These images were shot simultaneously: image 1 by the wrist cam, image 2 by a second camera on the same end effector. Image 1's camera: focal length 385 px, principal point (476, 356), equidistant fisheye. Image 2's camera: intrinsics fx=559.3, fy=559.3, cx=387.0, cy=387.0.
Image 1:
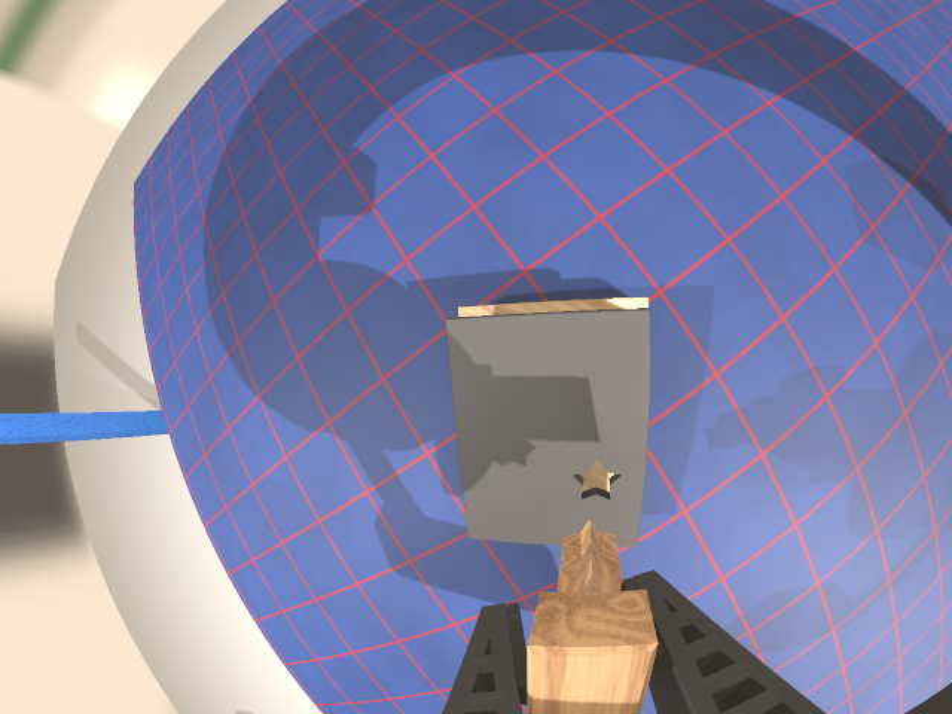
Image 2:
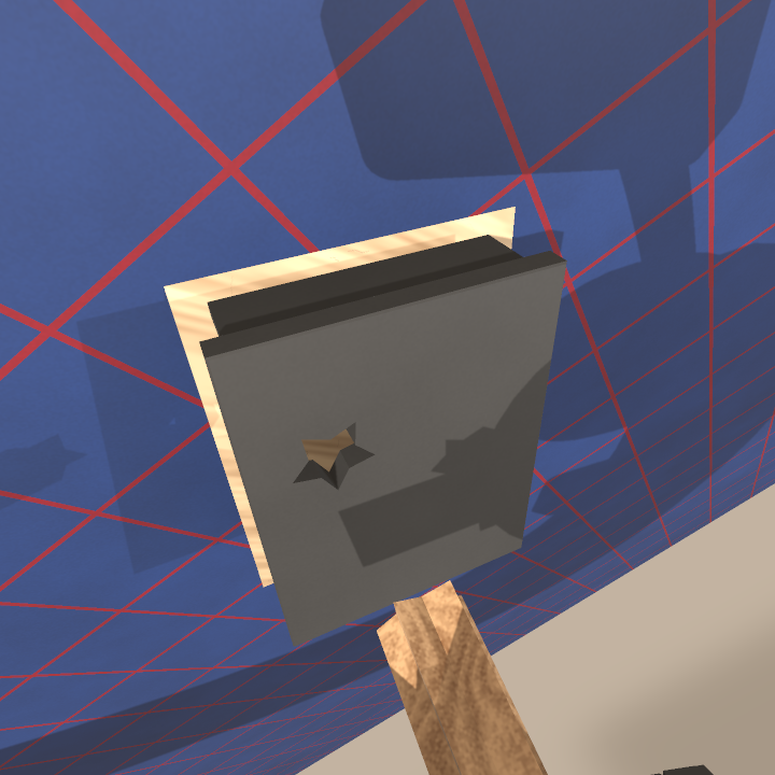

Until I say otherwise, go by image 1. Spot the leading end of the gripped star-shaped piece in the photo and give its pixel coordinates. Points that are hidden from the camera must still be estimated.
(589, 542)
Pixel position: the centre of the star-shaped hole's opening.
(596, 482)
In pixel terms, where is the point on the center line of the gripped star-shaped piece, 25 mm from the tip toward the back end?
(590, 594)
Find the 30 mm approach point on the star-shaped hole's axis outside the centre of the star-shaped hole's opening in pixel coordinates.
(594, 532)
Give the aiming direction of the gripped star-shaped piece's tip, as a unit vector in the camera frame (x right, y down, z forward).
[0.26, 0.00, 0.97]
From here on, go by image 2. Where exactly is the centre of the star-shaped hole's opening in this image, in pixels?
(333, 458)
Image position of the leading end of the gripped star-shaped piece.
(420, 607)
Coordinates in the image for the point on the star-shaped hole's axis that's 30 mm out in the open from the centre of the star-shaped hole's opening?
(398, 583)
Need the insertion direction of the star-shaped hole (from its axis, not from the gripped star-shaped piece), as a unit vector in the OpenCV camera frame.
[-0.40, -0.55, 0.73]
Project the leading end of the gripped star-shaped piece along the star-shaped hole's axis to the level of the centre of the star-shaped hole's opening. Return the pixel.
(339, 456)
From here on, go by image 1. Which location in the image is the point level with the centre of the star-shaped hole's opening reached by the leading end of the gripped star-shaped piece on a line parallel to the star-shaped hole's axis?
(592, 482)
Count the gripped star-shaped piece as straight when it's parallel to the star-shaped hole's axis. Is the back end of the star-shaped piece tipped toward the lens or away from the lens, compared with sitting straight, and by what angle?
Toward the lens, 10°
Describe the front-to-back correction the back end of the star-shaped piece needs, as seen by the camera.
Leaning away from the camera
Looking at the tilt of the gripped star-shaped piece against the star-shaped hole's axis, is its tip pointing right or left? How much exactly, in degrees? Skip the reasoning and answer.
3 degrees left
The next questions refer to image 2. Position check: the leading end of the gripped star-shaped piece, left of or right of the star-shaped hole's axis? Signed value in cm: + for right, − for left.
0.13
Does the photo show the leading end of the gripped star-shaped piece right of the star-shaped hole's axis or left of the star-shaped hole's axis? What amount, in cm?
0.13 cm right
